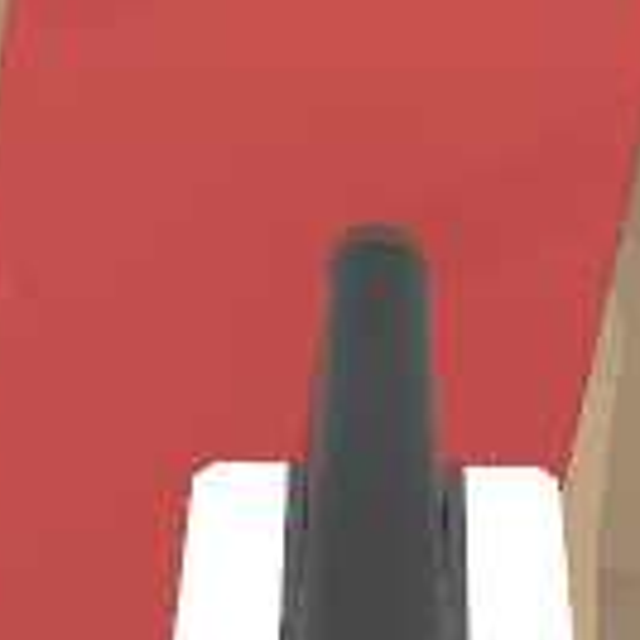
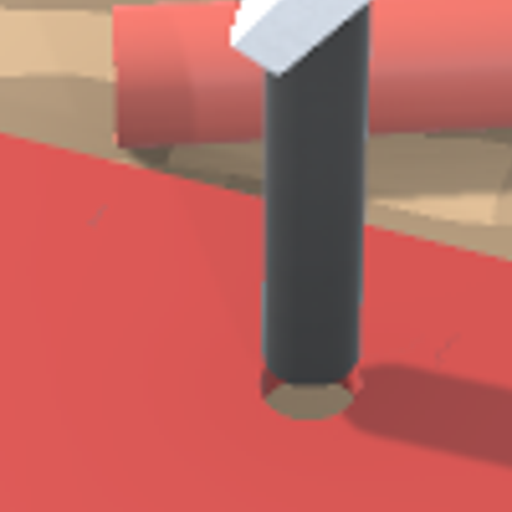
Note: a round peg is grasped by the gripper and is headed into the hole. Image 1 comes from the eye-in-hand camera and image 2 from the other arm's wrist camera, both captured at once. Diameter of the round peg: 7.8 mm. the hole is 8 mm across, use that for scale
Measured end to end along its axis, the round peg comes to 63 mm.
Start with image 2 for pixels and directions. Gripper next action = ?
It's lined up and straight, so slide it straight in.

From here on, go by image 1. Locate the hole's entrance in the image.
(378, 270)

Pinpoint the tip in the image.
(379, 285)

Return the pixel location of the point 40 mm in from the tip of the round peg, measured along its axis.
(375, 534)

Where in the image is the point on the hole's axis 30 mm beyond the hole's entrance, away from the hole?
(375, 433)

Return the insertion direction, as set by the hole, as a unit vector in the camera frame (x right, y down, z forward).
[-0.01, -0.25, 0.97]

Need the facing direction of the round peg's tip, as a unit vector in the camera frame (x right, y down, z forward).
[-0.01, -0.26, 0.97]

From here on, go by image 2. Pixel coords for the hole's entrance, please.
(310, 382)

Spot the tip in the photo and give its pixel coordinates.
(311, 354)

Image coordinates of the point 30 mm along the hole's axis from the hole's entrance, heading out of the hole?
(314, 109)

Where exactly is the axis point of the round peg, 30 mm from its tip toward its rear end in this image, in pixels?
(316, 78)

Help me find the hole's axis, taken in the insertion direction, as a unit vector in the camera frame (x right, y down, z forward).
[-0.09, 0.80, 0.59]

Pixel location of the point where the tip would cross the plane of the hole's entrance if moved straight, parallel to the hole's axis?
(310, 381)

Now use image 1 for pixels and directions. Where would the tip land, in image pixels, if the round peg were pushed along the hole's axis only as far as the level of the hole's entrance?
(379, 271)
